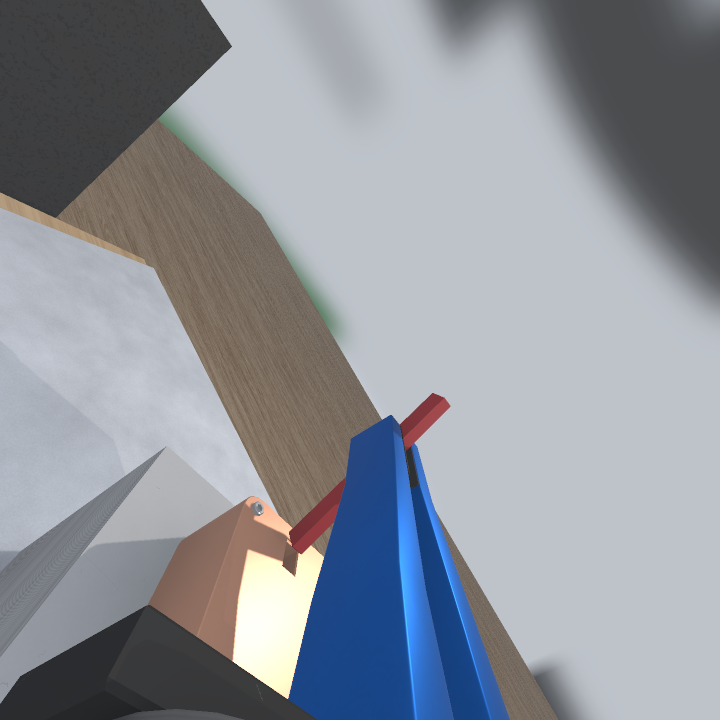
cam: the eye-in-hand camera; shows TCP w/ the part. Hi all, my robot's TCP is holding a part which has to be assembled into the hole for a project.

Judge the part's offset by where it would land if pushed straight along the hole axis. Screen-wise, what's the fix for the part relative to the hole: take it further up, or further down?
Take it further down on the screen.
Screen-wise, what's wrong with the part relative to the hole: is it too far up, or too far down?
It's too far up on the screen.
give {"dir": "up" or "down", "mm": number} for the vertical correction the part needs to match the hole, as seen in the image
{"dir": "down", "mm": 3.4}
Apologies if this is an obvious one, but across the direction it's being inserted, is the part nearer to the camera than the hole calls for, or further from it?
further
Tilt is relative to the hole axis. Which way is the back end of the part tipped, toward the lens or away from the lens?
Away from the lens
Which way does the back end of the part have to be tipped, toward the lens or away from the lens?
Toward the lens
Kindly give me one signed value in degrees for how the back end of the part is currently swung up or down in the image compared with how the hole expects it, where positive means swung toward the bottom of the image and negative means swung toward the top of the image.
-14°
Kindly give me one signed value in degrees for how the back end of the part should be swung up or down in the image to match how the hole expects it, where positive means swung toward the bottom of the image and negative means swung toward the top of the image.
+14°
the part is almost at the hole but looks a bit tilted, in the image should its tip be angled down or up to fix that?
its tip should be angled up.
